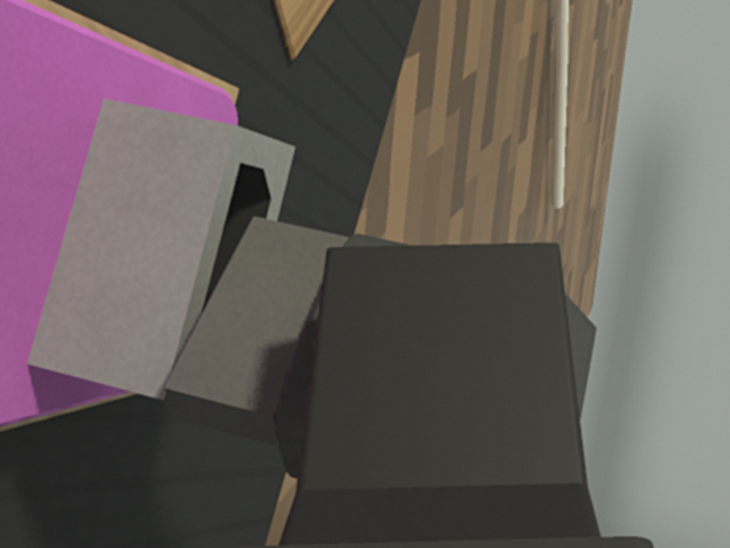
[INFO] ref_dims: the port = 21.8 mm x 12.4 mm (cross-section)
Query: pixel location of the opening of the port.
(236, 259)

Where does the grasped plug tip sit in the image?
(220, 324)

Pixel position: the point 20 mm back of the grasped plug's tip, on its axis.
(392, 366)

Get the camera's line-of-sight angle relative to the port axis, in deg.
68.1

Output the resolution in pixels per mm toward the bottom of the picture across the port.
8.9

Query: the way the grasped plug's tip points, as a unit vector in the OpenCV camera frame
[-0.97, -0.17, 0.18]

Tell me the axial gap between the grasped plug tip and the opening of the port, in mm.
2

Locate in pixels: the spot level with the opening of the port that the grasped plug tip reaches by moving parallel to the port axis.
(206, 320)

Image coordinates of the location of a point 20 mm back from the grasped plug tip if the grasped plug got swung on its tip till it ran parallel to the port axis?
(392, 366)

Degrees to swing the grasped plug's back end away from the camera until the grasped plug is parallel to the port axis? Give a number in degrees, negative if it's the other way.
0.0

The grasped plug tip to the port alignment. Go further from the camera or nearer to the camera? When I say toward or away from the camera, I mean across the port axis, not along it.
further

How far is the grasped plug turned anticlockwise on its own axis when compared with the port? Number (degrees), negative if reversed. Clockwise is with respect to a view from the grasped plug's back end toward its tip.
-34.4

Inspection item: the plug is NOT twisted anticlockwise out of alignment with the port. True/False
True
